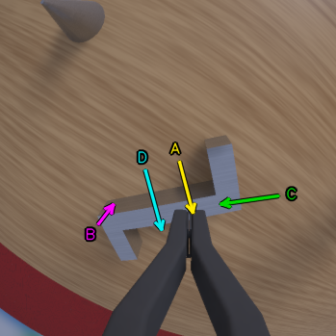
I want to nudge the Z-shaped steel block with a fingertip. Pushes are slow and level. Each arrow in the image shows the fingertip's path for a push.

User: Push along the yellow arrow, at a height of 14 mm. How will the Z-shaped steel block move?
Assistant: It slides, and turns clockwise by about 25° (seen from above).

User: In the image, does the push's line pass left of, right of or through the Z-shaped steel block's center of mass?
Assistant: Right of it

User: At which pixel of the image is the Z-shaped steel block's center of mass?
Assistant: (167, 205)
